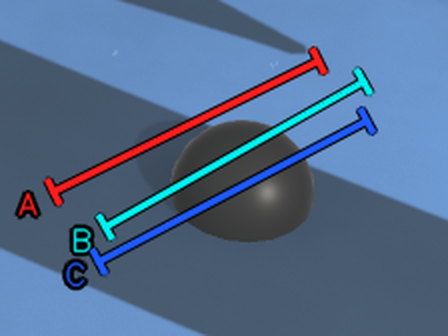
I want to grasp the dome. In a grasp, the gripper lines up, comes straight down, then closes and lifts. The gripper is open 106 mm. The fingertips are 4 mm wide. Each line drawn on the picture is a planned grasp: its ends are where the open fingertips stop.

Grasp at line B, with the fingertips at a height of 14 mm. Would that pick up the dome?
No
